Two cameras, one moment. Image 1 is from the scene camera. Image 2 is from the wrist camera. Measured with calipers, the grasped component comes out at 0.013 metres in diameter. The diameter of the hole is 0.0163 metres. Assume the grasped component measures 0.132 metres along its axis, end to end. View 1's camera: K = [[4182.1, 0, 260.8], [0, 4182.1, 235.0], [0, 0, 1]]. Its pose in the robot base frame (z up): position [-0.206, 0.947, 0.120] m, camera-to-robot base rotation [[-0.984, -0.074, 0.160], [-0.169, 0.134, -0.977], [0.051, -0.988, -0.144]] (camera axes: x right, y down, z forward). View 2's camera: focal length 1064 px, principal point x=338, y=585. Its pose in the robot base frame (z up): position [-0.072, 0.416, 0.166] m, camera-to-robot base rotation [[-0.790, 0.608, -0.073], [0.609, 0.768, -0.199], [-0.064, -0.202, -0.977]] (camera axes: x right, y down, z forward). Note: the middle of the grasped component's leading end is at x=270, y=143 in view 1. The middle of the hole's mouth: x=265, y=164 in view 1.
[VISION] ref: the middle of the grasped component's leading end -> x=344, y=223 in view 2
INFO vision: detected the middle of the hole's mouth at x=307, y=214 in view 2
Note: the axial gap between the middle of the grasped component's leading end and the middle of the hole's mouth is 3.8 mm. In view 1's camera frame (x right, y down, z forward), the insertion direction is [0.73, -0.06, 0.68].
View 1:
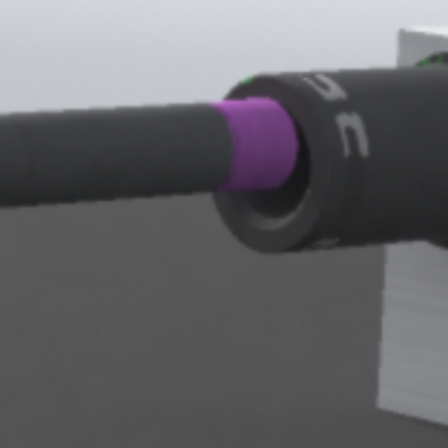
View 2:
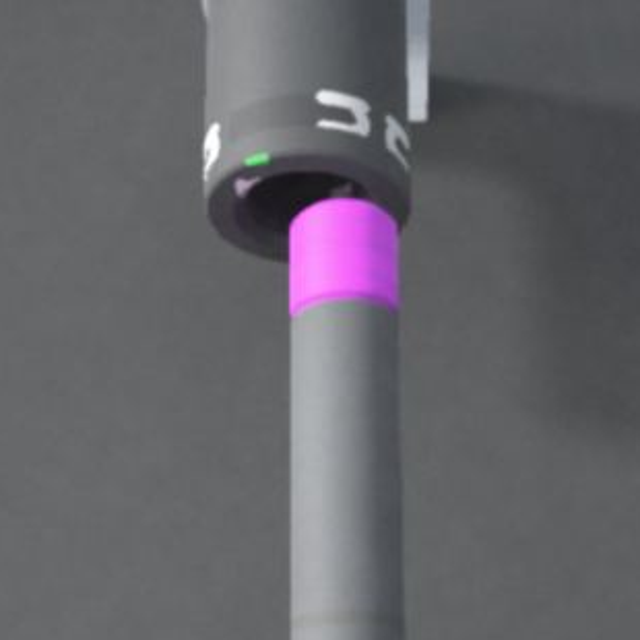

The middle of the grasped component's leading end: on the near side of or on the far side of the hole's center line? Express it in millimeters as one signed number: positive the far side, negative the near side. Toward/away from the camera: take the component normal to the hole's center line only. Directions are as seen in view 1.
-5.4
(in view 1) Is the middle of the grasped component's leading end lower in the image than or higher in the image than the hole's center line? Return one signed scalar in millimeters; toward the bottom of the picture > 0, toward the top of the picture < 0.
-2.9
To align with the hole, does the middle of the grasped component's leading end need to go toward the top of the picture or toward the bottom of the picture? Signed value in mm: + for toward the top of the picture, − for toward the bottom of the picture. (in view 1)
-2.9
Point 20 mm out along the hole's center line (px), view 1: x=163, y=171
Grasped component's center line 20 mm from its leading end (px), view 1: x=167, y=150
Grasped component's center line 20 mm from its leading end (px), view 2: x=345, y=375
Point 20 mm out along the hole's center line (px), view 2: x=308, y=360
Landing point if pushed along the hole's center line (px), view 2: x=343, y=196
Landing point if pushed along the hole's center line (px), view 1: x=289, y=142
